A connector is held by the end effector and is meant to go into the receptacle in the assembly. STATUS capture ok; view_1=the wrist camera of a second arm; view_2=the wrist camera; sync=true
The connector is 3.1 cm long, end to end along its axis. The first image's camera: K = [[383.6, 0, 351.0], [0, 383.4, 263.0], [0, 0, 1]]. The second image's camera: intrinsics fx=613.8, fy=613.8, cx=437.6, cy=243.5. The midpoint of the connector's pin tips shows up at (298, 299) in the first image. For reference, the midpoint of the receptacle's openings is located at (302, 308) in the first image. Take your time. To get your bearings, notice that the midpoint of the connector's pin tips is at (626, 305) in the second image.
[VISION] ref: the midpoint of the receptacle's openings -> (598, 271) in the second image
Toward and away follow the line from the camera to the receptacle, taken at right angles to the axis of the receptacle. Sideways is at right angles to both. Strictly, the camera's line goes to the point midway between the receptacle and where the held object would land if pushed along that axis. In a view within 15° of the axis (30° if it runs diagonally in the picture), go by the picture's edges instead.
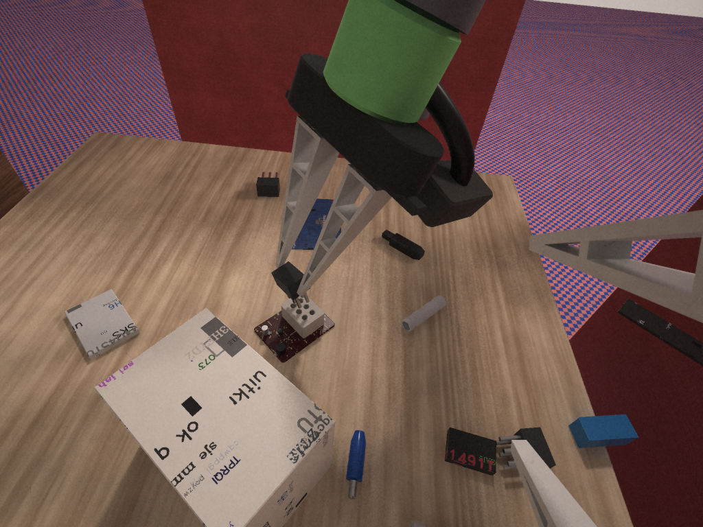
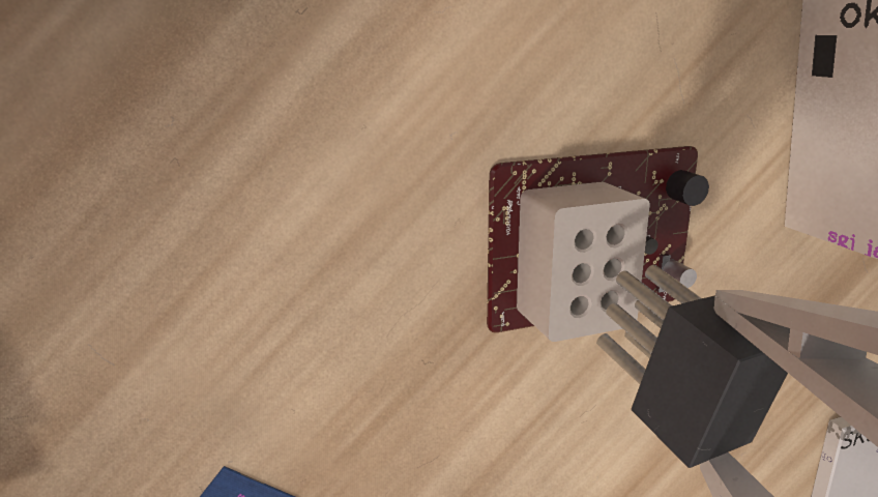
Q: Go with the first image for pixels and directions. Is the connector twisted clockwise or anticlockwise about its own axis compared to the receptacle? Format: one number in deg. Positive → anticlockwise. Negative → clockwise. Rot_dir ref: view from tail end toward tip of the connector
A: -3
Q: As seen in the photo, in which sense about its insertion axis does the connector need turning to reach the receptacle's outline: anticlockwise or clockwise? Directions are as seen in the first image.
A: anticlockwise
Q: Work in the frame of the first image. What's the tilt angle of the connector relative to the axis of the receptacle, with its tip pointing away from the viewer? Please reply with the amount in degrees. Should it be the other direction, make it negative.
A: -5
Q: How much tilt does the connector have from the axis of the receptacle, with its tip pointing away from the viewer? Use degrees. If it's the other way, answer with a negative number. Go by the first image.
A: -5
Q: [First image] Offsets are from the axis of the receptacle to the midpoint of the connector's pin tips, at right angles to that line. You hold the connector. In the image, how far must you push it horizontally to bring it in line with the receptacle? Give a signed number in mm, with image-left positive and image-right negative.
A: -2.8 mm
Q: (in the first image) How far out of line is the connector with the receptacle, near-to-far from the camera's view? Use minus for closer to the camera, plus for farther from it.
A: +2.9 mm
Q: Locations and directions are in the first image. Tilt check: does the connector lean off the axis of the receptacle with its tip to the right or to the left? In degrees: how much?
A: 14 degrees right
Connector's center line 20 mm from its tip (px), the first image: (291, 283)
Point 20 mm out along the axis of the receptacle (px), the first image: (301, 294)
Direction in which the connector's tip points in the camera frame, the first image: [0.18, 0.71, 0.68]
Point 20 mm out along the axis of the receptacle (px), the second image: (655, 308)
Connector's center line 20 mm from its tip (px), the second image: (698, 365)
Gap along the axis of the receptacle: 10.2 mm
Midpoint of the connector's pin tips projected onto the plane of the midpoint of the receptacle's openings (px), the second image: (599, 287)
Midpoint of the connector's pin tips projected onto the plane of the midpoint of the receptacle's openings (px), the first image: (299, 306)
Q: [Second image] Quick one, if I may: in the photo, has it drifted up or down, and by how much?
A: Down, 2.9 mm
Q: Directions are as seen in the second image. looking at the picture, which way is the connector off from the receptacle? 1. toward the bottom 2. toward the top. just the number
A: 1
